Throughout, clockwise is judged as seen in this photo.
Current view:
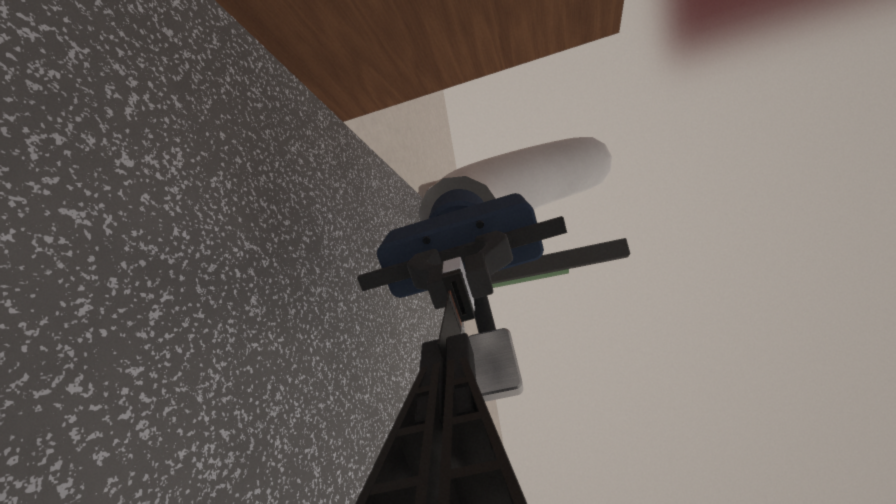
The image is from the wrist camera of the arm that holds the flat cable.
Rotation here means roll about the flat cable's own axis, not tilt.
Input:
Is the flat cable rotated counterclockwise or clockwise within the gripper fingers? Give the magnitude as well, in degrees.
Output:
Counterclockwise, 4 deg

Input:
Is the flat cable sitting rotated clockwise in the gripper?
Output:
No
